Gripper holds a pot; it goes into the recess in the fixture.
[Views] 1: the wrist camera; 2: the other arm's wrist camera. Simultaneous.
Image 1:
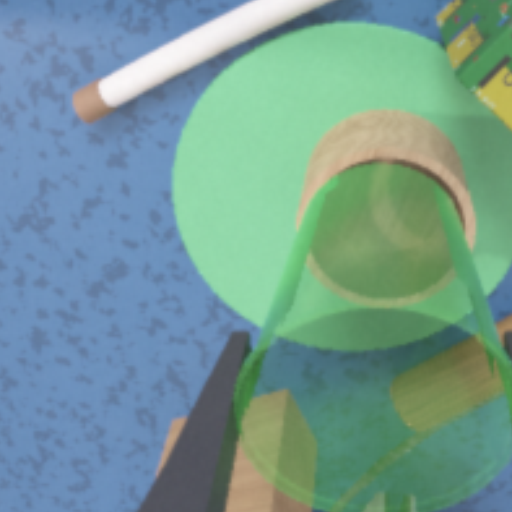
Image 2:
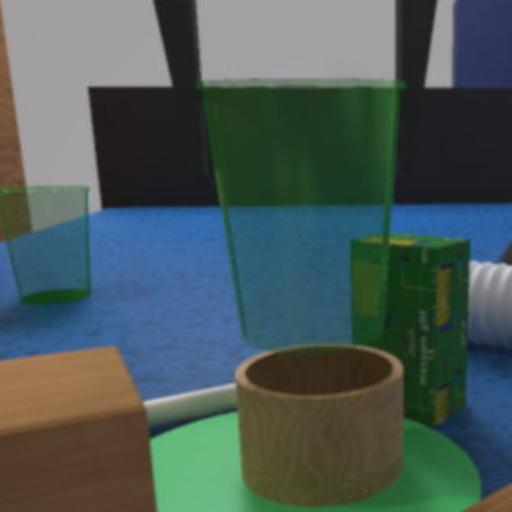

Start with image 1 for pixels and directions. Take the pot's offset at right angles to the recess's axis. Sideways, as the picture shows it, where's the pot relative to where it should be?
Too far left
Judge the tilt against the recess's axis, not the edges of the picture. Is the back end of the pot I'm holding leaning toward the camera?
No.
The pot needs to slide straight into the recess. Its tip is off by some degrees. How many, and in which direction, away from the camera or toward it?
2 degrees, toward the camera.
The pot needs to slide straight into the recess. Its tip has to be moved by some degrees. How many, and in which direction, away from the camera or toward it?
2 degrees, away from the camera.
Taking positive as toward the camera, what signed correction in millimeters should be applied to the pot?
-4.7 mm
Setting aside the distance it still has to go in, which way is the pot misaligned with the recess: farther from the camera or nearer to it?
Nearer
